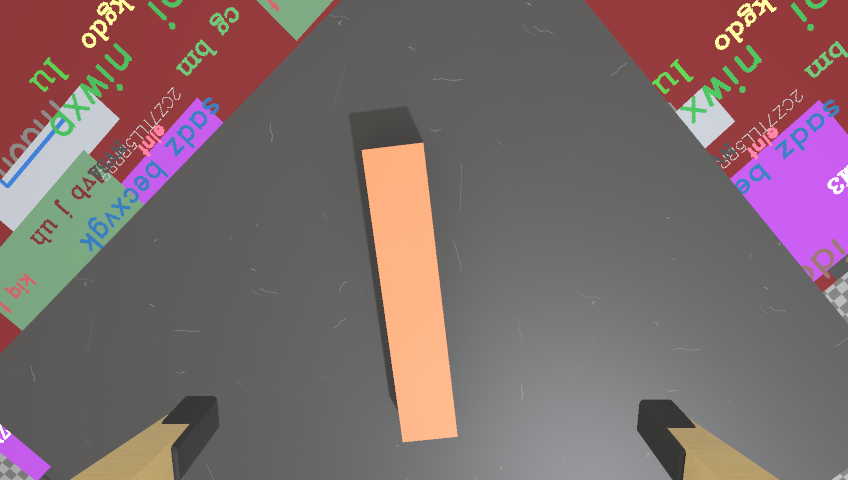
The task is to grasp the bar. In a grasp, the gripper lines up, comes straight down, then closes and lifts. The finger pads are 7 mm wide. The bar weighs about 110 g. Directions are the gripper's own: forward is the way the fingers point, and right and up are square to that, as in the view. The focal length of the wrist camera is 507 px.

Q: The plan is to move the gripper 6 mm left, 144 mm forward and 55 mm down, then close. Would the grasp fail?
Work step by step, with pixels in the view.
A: Open fingertips: (319, 366) and (513, 367)
Their height above the table: 30 mm
Way in: clear.
Between the pads: nothing. They close 8 mm short of it.
Answer: Yes.
